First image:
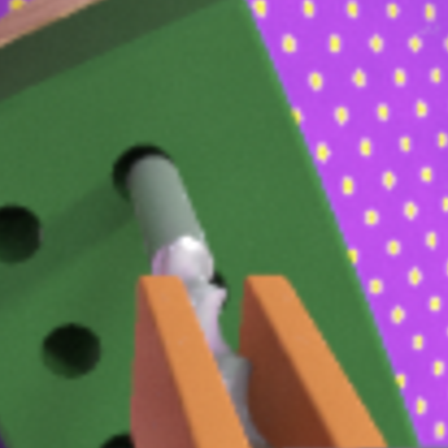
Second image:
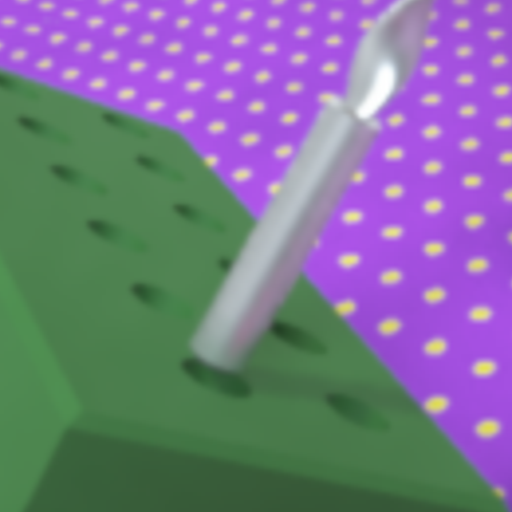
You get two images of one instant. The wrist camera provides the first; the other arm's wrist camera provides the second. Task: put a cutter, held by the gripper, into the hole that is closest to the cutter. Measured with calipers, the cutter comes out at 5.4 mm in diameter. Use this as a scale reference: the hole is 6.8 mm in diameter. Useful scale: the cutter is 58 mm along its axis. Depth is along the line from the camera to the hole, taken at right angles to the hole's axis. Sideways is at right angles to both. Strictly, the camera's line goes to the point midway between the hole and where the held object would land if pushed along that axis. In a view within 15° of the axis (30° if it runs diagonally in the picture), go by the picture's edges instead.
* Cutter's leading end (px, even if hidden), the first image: (153, 179)
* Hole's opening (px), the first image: (143, 174)
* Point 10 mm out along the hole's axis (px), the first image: (156, 204)
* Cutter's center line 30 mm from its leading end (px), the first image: (188, 287)
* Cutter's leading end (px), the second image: (214, 360)
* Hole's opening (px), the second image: (216, 377)
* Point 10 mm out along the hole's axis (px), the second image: (267, 280)
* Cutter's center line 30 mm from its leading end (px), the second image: (378, 71)
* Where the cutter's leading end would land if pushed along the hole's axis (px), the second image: (208, 373)
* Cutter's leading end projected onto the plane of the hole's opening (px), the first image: (151, 176)
